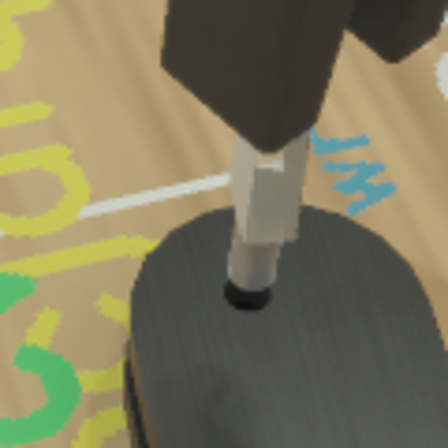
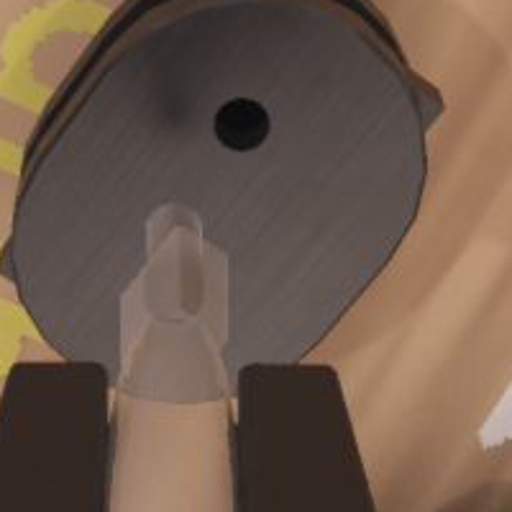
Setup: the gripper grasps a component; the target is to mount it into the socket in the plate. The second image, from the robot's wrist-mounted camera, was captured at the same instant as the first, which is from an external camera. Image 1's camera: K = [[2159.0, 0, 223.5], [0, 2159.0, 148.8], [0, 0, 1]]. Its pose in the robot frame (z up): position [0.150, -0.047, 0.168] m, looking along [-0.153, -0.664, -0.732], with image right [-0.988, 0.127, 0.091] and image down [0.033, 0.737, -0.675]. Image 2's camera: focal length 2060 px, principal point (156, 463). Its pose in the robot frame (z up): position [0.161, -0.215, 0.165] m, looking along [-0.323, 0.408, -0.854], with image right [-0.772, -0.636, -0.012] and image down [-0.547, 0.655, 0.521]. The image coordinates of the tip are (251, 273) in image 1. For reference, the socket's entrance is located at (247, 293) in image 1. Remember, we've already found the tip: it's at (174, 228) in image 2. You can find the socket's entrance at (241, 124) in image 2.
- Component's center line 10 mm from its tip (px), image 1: (263, 197)
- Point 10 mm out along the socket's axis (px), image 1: (258, 223)
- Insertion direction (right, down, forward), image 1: [-0.09, 0.68, 0.73]
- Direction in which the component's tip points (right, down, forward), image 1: [-0.09, 0.68, 0.73]
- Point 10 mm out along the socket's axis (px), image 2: (245, 176)
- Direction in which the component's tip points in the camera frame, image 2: [0.01, -0.52, 0.85]
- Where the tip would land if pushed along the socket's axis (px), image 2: (175, 170)
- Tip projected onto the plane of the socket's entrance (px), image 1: (239, 348)
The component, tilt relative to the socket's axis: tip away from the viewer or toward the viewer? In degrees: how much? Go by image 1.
0 deg
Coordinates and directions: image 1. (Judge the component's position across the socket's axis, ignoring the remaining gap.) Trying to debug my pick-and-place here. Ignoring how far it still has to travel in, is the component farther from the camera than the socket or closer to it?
Closer
